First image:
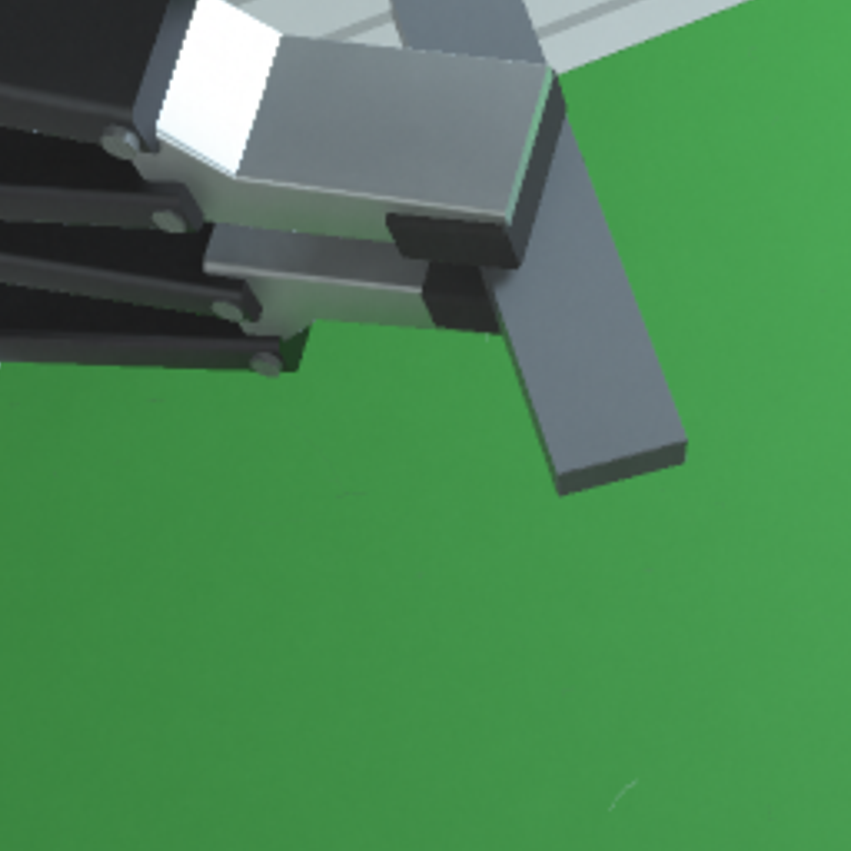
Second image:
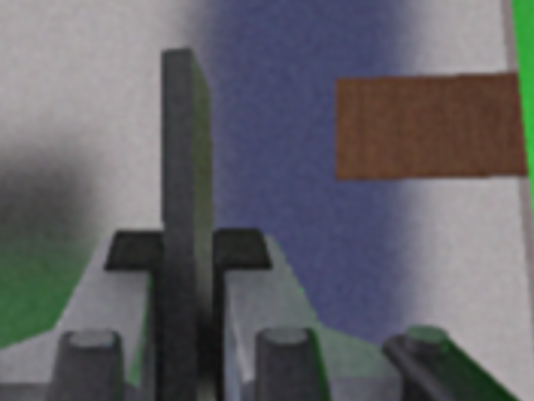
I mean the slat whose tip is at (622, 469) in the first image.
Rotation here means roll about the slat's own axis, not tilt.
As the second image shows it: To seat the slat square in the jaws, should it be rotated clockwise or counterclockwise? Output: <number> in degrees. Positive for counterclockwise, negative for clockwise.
-12
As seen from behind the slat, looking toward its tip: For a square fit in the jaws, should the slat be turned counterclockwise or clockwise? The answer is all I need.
Clockwise
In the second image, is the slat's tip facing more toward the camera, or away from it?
Away
